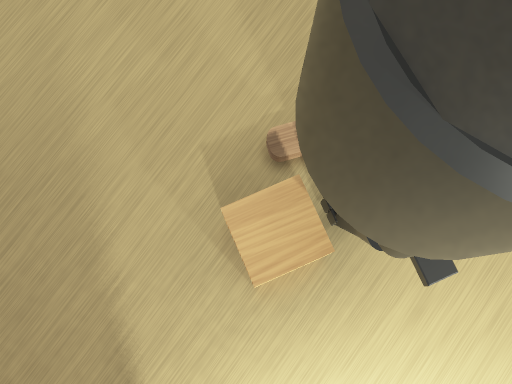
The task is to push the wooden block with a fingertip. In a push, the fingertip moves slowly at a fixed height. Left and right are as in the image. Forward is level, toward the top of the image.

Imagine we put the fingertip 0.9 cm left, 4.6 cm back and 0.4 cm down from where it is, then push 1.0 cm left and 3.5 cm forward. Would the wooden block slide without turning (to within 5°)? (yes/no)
no
